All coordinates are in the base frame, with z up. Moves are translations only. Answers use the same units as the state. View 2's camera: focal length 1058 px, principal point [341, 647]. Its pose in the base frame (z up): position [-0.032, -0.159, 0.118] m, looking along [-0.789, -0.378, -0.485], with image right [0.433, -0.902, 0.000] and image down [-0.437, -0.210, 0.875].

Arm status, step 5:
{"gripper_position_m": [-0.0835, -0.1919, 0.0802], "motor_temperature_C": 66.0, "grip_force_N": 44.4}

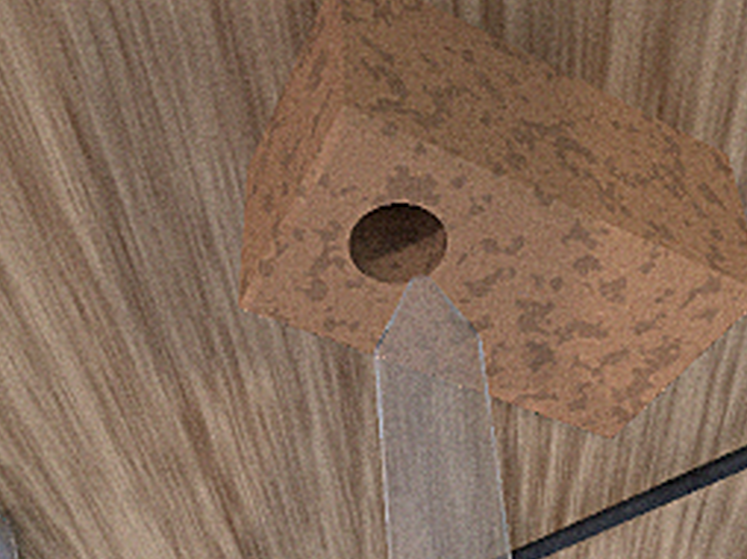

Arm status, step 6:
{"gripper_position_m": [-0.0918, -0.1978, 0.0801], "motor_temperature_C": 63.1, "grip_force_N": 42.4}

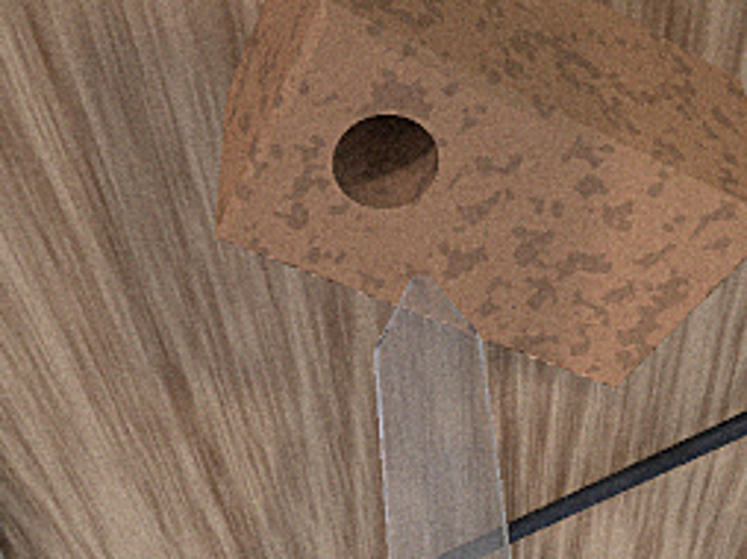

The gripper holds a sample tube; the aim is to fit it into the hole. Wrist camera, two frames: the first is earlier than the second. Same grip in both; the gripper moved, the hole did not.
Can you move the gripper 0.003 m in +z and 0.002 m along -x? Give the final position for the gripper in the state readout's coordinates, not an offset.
[-0.0938, -0.1978, 0.0831]
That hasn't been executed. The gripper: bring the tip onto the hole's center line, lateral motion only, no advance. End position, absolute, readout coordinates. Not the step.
[-0.0914, -0.1941, 0.0801]
